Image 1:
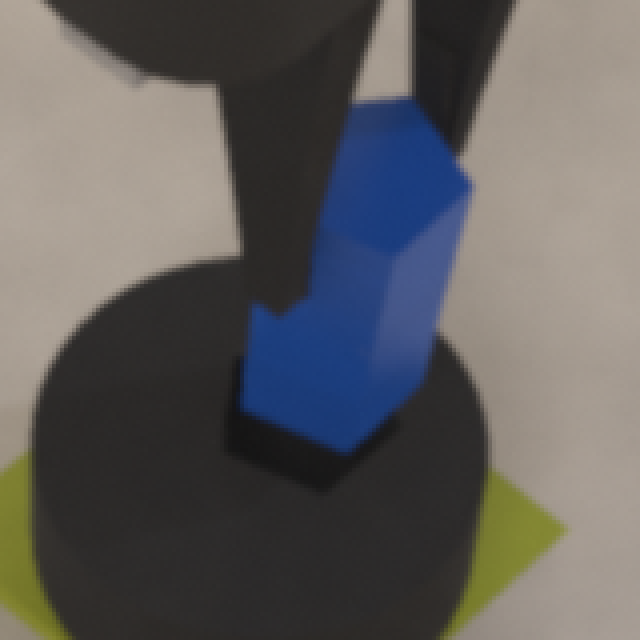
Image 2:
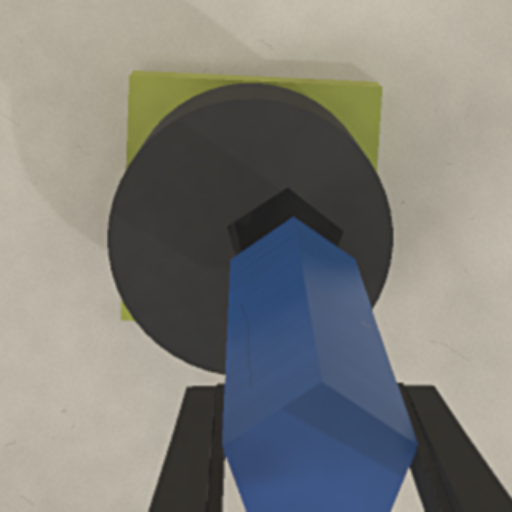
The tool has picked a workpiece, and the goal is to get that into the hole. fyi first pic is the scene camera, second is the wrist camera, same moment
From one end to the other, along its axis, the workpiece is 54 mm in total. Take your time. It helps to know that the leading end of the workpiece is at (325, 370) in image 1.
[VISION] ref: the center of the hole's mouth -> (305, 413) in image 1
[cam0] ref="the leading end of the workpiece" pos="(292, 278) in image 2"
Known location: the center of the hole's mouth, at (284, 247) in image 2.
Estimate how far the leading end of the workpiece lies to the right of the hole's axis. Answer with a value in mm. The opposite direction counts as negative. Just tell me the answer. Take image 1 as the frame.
+2

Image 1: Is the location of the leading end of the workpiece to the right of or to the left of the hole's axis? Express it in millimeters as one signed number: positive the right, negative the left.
+2

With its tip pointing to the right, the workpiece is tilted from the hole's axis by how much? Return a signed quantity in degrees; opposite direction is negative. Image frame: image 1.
-3.7

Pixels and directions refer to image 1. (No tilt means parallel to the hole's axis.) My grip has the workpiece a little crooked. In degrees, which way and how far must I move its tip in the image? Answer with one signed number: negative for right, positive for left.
-3.7°

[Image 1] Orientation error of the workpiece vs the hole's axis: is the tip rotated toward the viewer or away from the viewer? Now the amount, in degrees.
2.5° away

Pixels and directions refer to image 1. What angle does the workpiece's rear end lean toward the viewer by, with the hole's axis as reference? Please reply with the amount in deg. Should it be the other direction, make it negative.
+2.5
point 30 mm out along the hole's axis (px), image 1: (316, 302)
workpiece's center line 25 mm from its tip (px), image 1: (345, 282)
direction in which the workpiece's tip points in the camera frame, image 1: [-0.14, 0.55, 0.82]
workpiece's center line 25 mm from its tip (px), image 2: (302, 347)
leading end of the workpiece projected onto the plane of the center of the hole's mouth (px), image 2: (288, 255)
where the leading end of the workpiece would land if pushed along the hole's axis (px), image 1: (320, 416)
